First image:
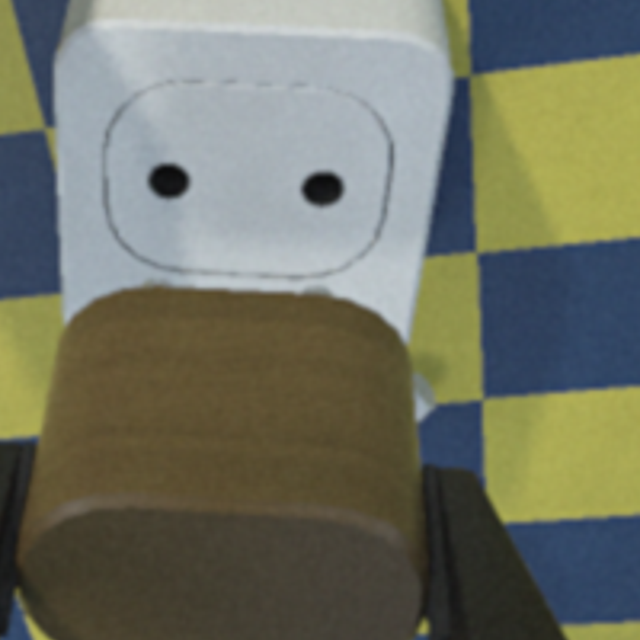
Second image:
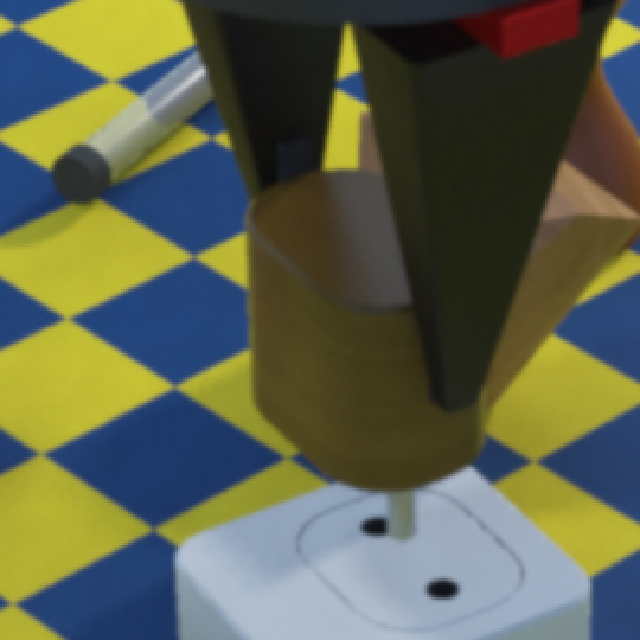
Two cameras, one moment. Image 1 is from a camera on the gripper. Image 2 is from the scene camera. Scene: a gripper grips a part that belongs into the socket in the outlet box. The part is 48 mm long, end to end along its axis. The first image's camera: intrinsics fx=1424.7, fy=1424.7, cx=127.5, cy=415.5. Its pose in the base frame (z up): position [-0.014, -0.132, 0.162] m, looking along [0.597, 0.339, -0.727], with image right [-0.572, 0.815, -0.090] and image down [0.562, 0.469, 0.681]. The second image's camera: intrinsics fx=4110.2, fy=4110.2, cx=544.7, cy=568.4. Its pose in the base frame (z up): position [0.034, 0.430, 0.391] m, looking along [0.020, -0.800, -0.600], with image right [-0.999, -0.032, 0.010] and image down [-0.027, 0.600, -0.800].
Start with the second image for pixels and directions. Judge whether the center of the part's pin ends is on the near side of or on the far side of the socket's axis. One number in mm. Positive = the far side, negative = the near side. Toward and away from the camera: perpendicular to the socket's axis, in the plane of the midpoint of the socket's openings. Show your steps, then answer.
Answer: The second image: tip at (368, 503), socket at (409, 557)
The first image: tip at (236, 293), socket at (245, 185)
Let g be the gap along the axis, d the offset away from the second image's camera, and s the offset to the right in the second image
s ≈ -6.1 mm
In the second image it looks 8.3 mm out along the axis: 0.8 g + 0.6 d = 8.3
In the first image it looks -0.4 mm across the axis (right is positive): -0.85 d + 0.52 s = -0.4
Solving: g = 12.8 mm, d = -3.3 mm
Answer: -3.3
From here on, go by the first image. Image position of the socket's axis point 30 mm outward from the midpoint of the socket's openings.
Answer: (237, 341)
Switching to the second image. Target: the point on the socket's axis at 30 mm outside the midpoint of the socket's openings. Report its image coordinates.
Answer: (407, 396)
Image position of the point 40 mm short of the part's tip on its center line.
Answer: (364, 280)
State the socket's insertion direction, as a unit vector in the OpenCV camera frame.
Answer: [-0.01, 0.80, 0.60]
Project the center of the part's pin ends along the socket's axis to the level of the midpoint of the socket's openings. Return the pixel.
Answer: (369, 571)
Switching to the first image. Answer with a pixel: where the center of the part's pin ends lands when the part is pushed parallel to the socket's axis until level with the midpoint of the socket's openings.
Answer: (239, 231)
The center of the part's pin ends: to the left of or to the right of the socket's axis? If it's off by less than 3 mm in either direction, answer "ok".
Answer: ok
